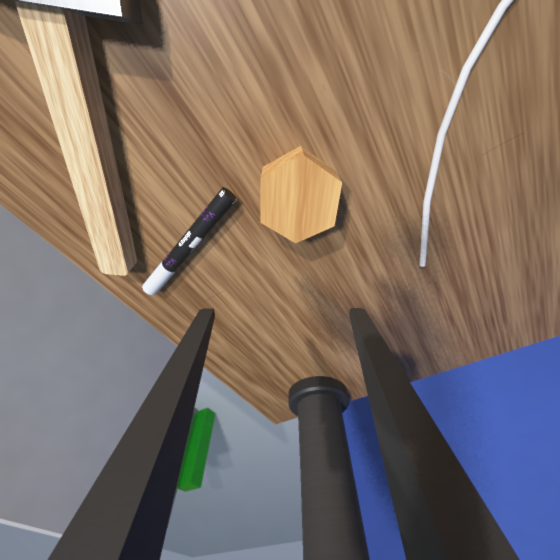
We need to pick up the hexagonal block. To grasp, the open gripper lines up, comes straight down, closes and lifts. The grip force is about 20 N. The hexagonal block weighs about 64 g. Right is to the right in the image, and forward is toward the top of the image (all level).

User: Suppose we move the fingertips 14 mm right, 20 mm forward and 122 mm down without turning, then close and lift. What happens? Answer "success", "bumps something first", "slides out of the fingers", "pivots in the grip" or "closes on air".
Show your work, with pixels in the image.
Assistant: Open fingertips: (256, 194) and (340, 194)
Their height above the table: 13 mm
Way in: clear.
The fingers overlap it by 21 mm from their tips.
Width at the pads: 60 mm
Once gripped, the pads press on it head-on.
Weight: about 64 g
Center of mass: (298, 195), 0 mm horizontally from the middle of where it's gripped
The pads can hold that.
Answer: success

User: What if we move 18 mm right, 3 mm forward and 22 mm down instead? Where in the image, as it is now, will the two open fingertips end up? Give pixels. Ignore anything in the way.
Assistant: (252, 282) and (373, 281)

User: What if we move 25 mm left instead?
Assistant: (167, 311) and (302, 311)
